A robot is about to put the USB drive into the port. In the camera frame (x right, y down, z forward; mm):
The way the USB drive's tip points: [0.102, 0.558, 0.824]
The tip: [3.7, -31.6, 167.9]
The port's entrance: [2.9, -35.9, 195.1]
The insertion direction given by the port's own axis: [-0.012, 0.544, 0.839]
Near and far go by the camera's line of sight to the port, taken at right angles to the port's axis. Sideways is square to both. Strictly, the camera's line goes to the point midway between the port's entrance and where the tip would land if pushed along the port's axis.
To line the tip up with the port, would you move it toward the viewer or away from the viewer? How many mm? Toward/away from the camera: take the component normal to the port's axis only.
18.4 mm away
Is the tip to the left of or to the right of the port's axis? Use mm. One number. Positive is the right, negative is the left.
1.2
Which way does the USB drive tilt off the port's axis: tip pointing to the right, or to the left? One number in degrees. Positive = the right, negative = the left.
7
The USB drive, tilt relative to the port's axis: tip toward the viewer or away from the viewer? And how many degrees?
1° toward
